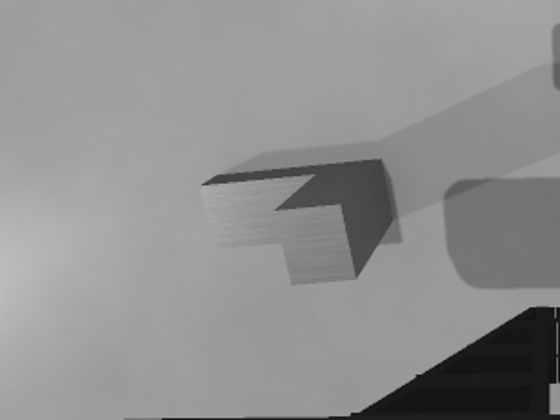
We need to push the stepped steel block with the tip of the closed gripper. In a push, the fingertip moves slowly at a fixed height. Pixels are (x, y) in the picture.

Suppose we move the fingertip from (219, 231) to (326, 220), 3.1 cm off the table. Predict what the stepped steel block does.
It slides along with almost no turn.
